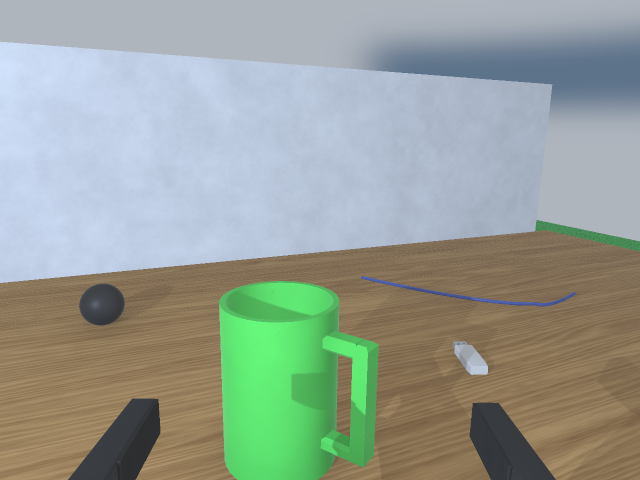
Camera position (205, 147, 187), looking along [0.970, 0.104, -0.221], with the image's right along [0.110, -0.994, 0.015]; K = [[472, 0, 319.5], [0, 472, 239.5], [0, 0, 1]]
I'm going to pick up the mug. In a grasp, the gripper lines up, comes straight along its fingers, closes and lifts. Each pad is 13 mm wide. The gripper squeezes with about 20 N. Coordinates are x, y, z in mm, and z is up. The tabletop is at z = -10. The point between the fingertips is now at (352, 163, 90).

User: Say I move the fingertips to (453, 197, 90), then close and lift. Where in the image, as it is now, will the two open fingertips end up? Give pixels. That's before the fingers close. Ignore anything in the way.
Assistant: (180, 307) and (373, 310)

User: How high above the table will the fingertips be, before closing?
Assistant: 100 mm

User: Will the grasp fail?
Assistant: No

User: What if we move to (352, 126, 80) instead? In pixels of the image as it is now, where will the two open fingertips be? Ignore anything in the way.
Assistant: (263, 450) and (576, 454)

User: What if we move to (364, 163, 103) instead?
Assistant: (171, 365) and (467, 369)

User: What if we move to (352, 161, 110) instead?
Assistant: (161, 363) and (481, 367)

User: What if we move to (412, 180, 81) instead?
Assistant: (181, 358) and (408, 361)
